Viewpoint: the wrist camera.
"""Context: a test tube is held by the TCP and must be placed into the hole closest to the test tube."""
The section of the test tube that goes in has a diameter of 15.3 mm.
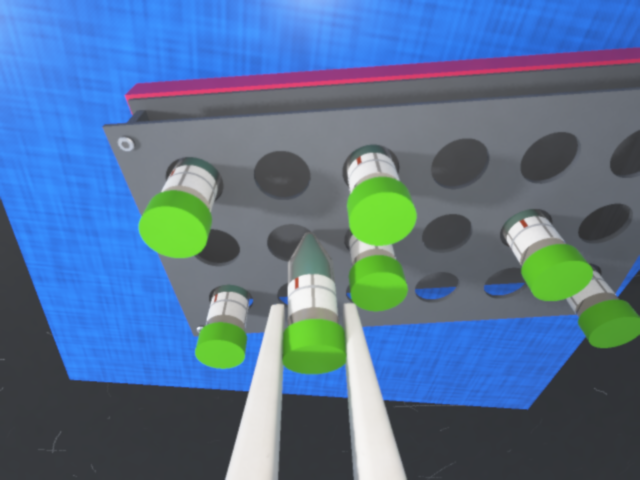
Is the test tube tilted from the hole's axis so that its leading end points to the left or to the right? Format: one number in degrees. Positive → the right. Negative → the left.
-2
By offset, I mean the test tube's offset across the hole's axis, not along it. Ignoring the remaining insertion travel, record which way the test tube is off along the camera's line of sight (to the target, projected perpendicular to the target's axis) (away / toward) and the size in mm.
Toward, 5.6 mm
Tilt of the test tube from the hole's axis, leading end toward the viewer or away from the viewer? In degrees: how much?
8 degrees toward
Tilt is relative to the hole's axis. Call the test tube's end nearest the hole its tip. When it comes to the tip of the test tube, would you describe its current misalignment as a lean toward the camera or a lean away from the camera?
Toward
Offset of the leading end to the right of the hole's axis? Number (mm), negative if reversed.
6.4
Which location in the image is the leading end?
(309, 235)
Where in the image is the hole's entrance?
(291, 243)
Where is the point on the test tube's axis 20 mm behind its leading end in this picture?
(311, 279)
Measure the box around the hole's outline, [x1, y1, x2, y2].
[266, 224, 316, 261]
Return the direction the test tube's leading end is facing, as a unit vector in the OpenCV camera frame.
[-0.05, -0.74, 0.67]
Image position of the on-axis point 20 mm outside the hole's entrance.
(289, 282)
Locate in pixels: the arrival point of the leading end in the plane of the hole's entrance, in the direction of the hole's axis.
(309, 232)
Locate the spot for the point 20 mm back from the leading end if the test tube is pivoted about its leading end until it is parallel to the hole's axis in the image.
(309, 274)
